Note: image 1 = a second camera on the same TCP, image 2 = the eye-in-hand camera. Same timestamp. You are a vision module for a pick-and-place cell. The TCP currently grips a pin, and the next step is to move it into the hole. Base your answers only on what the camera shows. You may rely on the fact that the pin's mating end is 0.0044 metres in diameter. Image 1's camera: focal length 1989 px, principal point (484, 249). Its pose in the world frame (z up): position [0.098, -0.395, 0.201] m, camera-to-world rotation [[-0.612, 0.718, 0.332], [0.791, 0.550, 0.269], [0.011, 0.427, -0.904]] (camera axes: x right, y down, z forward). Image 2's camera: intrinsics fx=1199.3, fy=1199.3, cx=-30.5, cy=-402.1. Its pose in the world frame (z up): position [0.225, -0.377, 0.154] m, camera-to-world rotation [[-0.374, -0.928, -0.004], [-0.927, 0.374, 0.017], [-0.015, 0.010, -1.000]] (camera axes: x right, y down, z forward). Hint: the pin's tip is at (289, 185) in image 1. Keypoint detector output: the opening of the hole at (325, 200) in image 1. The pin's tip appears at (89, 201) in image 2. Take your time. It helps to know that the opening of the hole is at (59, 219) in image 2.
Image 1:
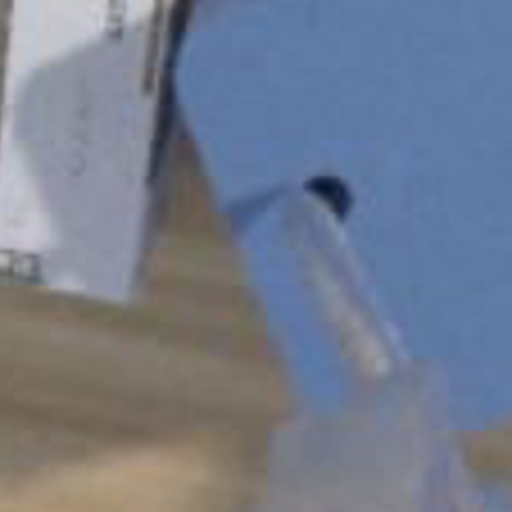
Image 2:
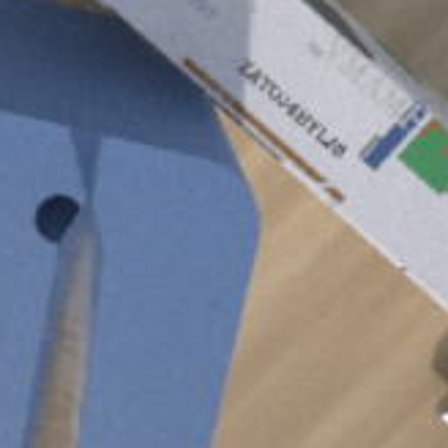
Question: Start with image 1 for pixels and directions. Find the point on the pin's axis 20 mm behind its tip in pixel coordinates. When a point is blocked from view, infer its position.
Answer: (342, 291)
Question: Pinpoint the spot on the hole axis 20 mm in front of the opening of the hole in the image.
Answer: (310, 299)
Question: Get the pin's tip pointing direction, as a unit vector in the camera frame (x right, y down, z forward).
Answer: [-0.30, -0.46, 0.84]
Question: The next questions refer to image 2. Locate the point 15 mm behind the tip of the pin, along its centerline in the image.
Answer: (69, 323)
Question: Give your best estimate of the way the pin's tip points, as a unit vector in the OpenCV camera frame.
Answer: [0.21, -0.23, 0.95]
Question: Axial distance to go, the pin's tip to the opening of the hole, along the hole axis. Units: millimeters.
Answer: 0.2 mm
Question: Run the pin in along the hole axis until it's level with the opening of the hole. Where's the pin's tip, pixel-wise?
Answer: (89, 200)
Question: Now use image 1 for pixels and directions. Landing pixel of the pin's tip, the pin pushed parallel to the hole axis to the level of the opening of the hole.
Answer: (289, 184)
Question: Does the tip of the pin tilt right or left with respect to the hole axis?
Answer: left
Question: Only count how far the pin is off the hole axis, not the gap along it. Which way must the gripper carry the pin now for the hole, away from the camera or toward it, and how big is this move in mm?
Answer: Away from the camera, 1.0 mm.
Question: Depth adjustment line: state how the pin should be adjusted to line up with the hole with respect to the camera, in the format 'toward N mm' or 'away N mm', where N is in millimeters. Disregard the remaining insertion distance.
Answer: away 1.0 mm
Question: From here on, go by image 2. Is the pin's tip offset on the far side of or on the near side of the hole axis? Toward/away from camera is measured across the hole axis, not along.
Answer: near side
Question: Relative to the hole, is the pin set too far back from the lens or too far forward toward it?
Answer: Too far forward toward the lens, 1.5 mm.
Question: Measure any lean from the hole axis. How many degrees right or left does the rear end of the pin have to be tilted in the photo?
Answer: 13.0° right.
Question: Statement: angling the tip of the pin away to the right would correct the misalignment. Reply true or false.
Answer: false
